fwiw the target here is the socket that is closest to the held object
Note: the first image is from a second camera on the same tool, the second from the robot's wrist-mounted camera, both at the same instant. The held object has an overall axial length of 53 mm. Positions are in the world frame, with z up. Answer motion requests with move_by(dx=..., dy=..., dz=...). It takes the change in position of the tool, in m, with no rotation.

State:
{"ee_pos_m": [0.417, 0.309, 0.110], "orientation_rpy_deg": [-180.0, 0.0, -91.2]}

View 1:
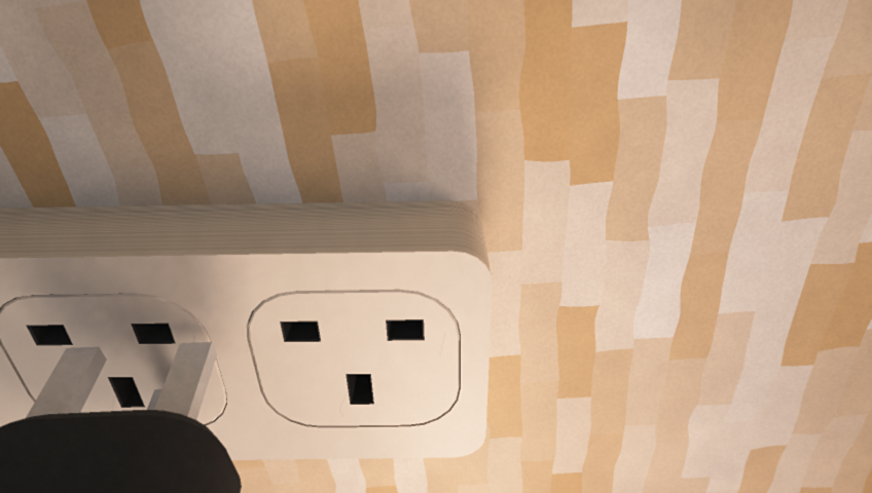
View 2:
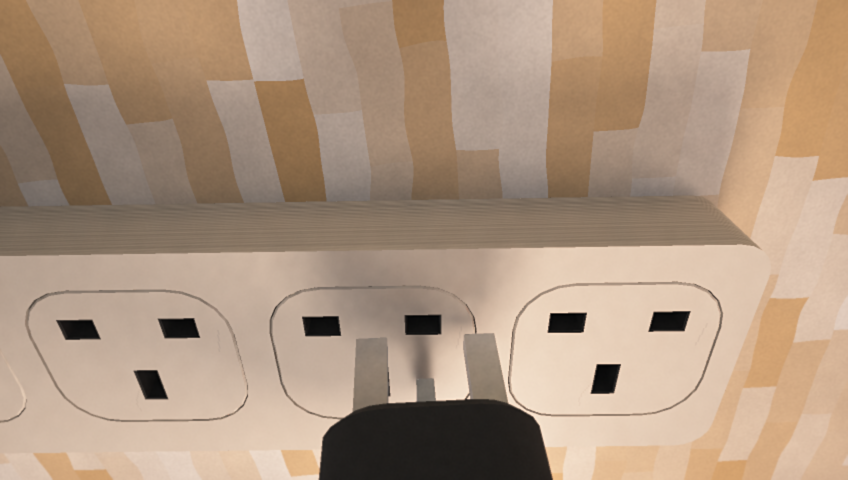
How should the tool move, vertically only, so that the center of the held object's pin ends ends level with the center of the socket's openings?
move_by(dx=0.000, dy=0.000, dz=-0.004)
